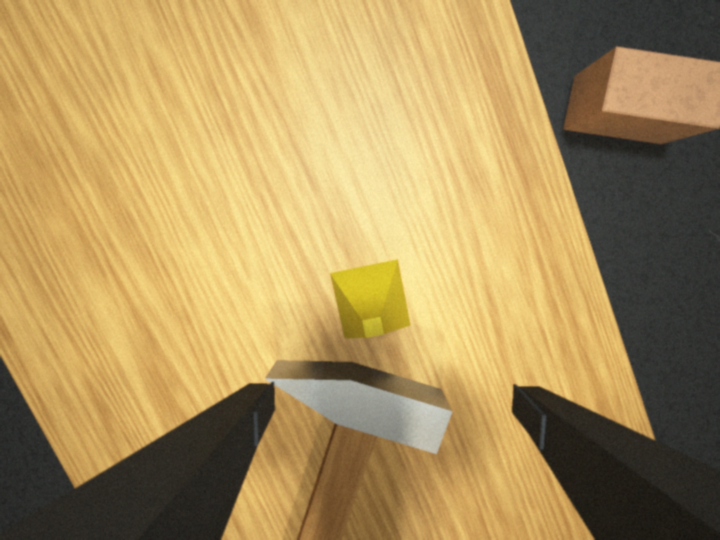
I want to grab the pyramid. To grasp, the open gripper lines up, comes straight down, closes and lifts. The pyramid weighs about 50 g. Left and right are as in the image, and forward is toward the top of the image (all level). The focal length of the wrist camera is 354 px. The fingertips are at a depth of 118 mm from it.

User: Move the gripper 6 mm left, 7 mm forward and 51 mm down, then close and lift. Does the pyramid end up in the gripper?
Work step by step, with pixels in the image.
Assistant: Open fingertips: [289, 329] and [456, 331]
Their height above the table: 69 mm
Way in: clear.
Between the pads: nothing. They close 5 mm short of it.
Answer: No.
